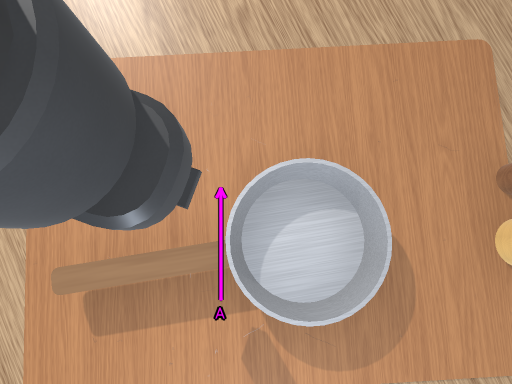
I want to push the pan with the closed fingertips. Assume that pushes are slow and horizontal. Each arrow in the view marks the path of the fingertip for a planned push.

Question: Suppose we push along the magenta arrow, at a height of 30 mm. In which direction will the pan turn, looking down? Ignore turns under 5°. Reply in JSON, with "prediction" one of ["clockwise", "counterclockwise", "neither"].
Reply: {"prediction": "clockwise"}
